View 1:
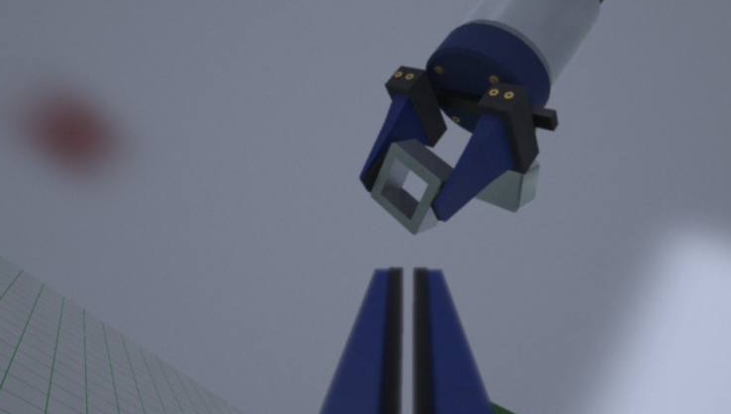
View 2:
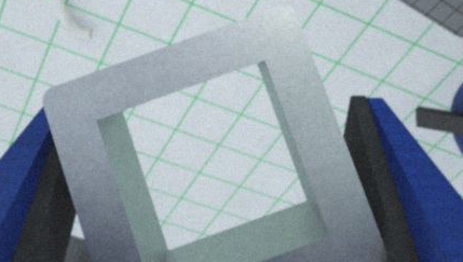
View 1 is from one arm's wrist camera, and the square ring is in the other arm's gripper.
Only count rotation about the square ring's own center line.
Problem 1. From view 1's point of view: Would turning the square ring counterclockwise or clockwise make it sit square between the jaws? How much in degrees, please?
counterclockwise, 20.1 degrees
